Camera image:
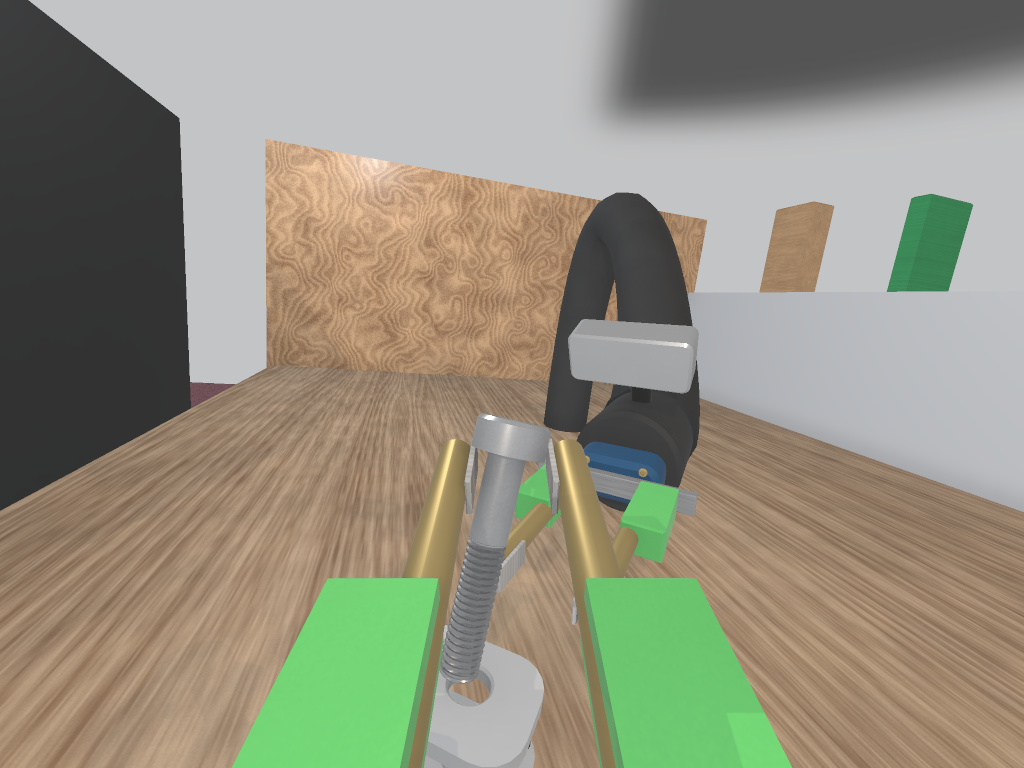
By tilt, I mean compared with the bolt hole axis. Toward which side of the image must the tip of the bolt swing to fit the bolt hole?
Right

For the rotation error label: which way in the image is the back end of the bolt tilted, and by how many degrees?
Right, 8°

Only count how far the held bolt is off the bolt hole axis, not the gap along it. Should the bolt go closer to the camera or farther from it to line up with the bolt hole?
Farther

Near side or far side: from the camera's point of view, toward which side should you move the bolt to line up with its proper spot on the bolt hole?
Far side

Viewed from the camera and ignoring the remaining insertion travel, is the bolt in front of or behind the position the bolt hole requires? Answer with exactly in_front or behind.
in_front

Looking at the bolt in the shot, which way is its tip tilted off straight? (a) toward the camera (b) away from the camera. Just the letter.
a

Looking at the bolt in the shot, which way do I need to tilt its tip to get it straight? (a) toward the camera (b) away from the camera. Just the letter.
b

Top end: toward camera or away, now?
away

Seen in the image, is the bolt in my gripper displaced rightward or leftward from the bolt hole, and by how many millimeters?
Leftward, 3.8 mm
